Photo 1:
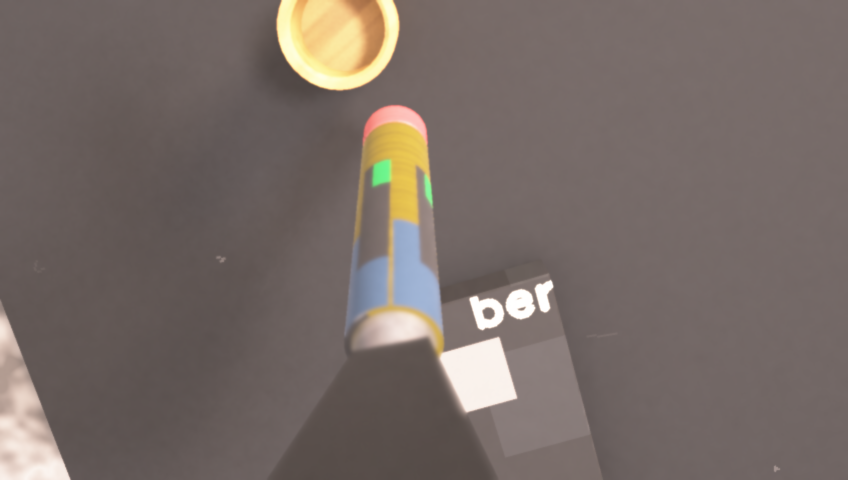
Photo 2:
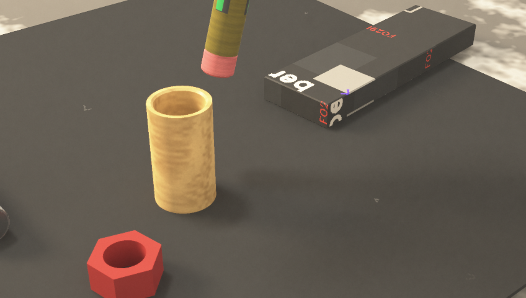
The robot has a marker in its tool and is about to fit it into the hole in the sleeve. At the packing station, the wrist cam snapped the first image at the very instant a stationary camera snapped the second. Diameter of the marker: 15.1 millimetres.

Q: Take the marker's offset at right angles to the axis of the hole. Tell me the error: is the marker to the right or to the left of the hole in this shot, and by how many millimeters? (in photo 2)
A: To the right, 17.1 millimeters
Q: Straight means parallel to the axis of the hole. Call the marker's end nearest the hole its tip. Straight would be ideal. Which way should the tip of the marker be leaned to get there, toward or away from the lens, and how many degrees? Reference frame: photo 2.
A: Away from the lens, 6°
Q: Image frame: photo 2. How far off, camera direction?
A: 22.1 mm too far from the camera.
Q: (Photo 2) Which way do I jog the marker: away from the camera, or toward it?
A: toward
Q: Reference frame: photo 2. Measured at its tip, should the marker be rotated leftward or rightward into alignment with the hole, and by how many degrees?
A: Rightward, 13°
